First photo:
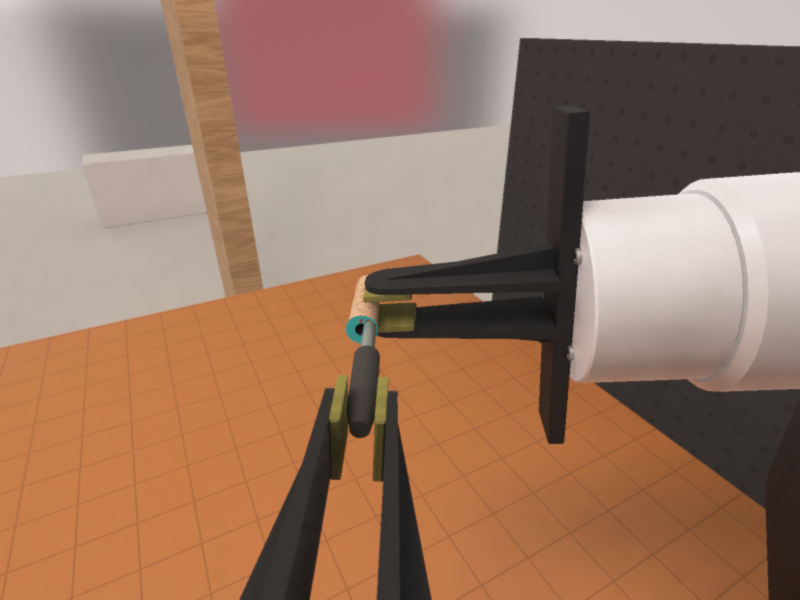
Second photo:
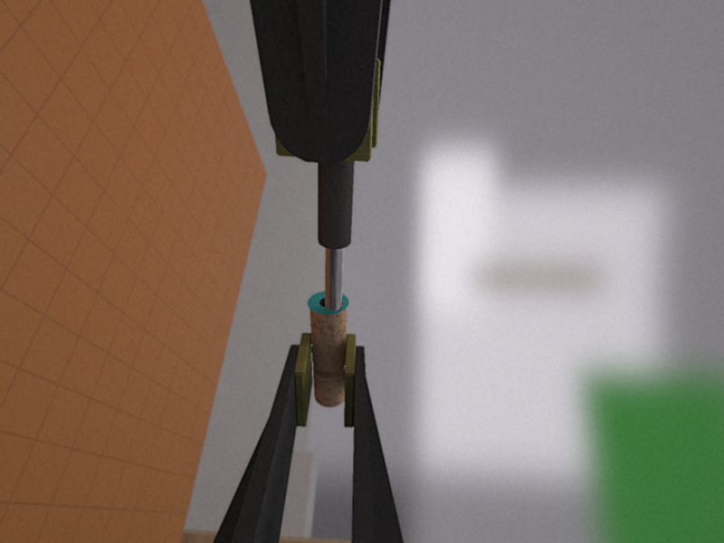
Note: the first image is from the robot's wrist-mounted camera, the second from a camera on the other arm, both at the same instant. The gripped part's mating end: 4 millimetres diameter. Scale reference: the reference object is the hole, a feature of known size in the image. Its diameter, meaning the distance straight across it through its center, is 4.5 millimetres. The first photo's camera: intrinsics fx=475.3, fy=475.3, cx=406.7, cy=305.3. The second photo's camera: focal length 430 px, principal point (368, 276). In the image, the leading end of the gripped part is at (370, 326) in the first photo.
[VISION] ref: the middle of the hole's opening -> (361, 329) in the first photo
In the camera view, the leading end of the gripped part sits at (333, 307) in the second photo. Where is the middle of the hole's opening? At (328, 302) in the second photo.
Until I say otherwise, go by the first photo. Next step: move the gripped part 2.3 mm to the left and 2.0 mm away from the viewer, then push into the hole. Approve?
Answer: No. Swing the gripped part's rear end 2 degrees away from the viewer, pivoting on its leading end. Then make that move, and push it straight in.
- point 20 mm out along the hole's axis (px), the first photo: (355, 366)
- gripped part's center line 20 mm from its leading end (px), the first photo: (366, 360)
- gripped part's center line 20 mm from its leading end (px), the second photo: (334, 232)
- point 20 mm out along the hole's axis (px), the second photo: (326, 228)
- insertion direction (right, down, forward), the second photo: [-0.03, 0.85, 0.53]
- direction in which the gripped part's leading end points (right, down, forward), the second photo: [-0.06, 0.83, 0.55]
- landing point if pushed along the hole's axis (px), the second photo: (333, 309)
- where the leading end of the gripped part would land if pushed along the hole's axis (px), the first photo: (370, 325)

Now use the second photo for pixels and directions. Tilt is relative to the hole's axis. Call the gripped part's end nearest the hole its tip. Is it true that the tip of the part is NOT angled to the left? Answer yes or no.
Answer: no

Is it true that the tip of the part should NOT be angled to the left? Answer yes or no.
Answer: yes
